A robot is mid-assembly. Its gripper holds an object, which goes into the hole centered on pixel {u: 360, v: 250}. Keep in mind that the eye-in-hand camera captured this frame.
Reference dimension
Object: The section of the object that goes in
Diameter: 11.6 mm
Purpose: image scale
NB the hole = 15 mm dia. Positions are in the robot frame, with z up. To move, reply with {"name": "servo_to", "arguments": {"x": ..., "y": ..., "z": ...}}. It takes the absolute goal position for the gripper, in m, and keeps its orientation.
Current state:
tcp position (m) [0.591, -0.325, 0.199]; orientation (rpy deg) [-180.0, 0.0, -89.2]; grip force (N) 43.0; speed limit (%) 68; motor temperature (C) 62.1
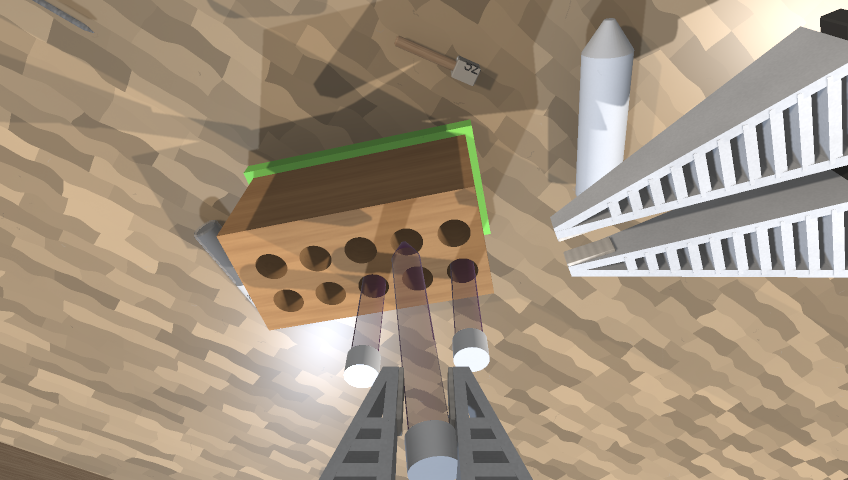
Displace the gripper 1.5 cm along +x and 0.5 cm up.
{"name": "servo_to", "arguments": {"x": 0.606, "y": -0.325, "z": 0.204}}

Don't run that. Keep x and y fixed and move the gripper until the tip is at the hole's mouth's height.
{"name": "servo_to", "arguments": {"x": 0.591, "y": -0.325, "z": 0.182}}
